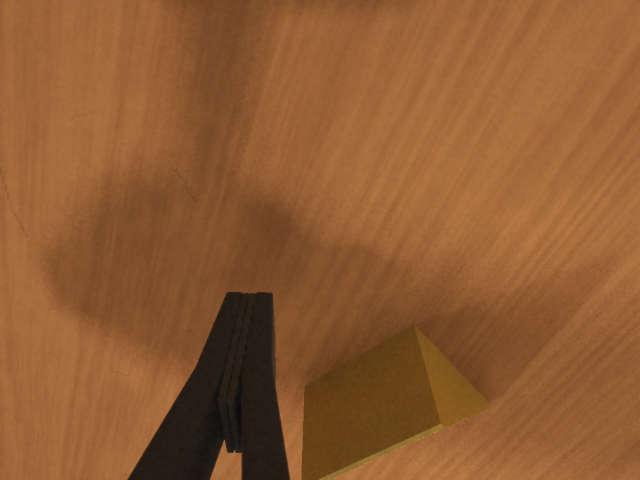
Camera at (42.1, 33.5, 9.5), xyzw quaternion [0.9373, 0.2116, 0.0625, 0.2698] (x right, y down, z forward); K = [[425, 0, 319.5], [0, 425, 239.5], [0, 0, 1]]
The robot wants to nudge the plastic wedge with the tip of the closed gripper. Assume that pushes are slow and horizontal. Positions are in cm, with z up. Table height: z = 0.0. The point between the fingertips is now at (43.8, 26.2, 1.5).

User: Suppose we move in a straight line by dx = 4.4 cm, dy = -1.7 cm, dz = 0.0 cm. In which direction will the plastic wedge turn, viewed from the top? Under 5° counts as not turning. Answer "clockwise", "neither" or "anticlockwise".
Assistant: neither

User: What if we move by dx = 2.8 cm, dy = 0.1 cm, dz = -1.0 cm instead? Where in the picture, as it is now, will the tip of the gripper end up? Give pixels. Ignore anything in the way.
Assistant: (350, 322)

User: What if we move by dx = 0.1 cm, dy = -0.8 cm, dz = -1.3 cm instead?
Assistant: (251, 305)

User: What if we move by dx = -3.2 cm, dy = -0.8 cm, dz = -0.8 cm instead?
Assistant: (127, 276)

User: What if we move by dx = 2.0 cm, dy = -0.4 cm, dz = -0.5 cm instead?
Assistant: (315, 339)

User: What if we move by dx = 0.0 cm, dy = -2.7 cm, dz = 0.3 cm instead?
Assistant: (215, 391)
